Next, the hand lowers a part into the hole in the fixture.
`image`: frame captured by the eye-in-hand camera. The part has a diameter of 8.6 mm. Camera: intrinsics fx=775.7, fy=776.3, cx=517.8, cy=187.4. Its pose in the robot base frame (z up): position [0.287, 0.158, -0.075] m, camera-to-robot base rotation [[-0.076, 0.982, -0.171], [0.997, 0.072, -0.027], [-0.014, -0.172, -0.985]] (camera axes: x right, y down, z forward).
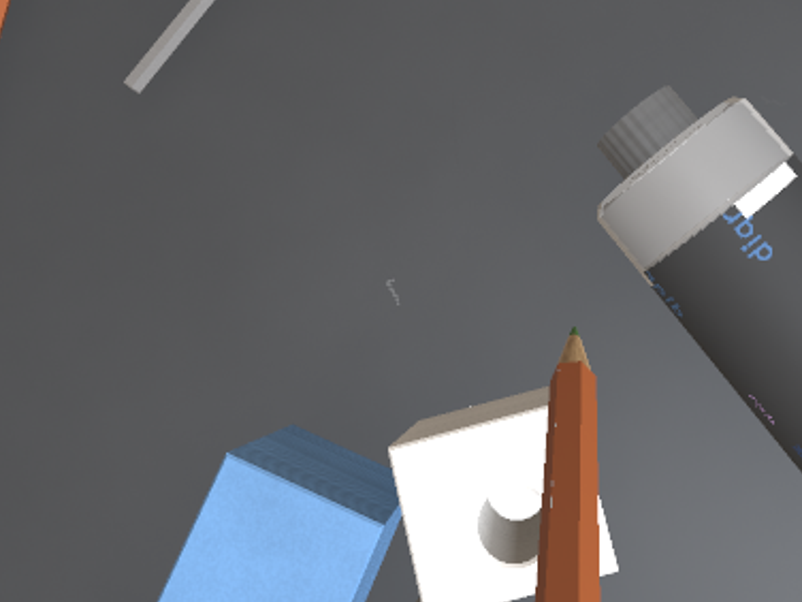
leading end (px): (574, 328)
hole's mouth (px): (513, 525)
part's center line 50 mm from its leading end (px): (569, 524)
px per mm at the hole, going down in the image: 5.4

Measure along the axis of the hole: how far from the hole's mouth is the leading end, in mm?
Hard to tell from nearly end-on: about 0 to 15 mm. A look from the side would help.
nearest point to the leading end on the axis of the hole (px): (513, 528)
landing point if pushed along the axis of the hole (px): (573, 328)

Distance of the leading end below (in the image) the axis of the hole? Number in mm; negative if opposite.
-38.4

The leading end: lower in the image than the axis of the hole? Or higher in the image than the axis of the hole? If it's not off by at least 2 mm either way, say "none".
higher

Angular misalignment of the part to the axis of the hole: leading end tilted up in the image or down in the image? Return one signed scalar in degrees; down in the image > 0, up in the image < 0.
-33.5

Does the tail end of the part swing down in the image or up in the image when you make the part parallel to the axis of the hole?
up

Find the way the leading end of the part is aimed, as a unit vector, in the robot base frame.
[-0.56, 0.03, -0.83]

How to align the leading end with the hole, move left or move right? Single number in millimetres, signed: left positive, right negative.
12.3

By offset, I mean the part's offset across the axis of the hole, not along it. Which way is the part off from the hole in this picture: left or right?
right

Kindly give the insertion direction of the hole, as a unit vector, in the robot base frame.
[0.00, 0.00, -1.00]

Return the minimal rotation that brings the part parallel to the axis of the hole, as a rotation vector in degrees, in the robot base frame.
[-2, -34, 0]

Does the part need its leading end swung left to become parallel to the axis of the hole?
yes

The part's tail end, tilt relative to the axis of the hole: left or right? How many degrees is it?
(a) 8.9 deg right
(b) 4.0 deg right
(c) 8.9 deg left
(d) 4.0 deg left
d
